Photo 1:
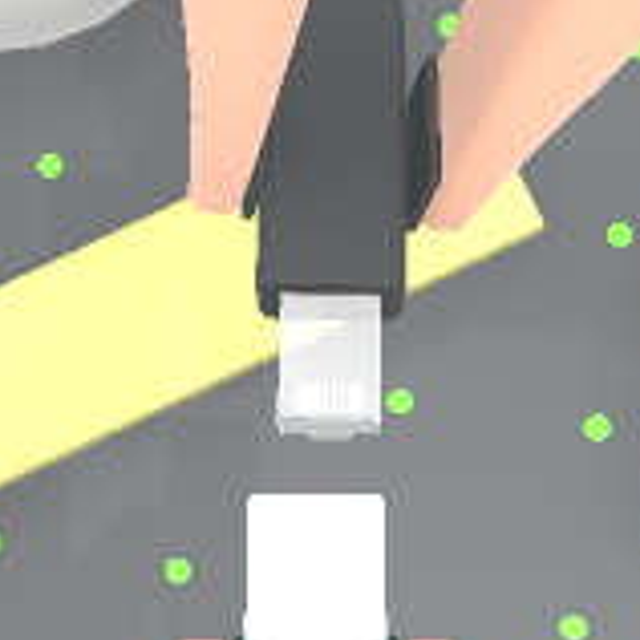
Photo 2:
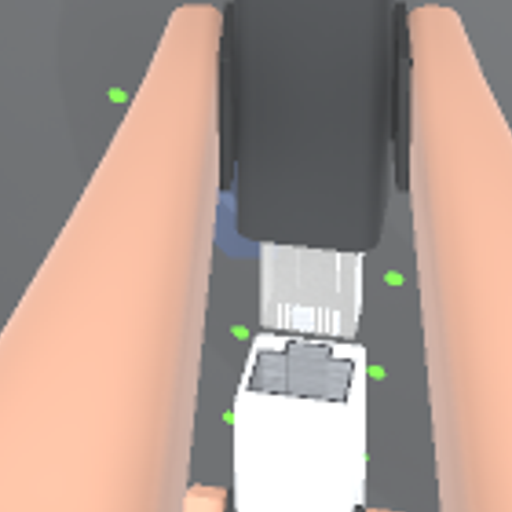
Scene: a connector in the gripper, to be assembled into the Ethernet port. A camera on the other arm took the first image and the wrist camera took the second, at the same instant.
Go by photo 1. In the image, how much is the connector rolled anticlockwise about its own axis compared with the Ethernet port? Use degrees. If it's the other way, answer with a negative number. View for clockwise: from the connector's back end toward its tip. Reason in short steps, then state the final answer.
Across its tip, its midline runs from (278, 425) to (379, 426)
Matched to the Ethernet port, that would run from (278, 425) to (379, 426)
So it's rolled about 0°
=> 0

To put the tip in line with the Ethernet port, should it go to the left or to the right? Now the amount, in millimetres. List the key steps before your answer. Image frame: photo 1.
Tip at (329, 426), Ethernet port at (315, 511)
Gap along the axis ≈ 9.8 mm
Pushed straight in, it lands at (329, 509)
Its miss has a component of 13.4 px to the right
Scale that way ≈ 8.9 px/mm
Offset = 13.4 / 8.9 = 1.5 mm
=> 1.5 mm left

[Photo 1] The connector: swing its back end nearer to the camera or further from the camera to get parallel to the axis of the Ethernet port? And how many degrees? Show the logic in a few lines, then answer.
Tip at (329, 426)
50 mm back along its center line: (334, 39)
If it were straight, that would be at (327, 44)
The difference has a component of 5.5 px nearer to the camera
At about 4.11 px/mm, that's 5.5 / 4.11 = 1.3 mm
Its back end leans asin(1.3 / 50) = 1° that way, so its tip points further from the camera
=> 1° further

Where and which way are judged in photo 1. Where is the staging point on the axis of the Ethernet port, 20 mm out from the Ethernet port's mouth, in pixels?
(315, 344)

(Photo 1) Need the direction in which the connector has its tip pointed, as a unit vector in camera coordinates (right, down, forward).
[-0.02, 0.94, -0.35]

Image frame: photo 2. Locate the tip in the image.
(312, 315)

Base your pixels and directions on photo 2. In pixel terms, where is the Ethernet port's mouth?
(301, 375)

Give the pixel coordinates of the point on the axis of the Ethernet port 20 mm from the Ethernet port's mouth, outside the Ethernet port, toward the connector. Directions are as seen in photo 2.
(301, 241)

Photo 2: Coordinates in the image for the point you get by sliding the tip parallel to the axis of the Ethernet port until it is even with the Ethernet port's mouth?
(312, 380)
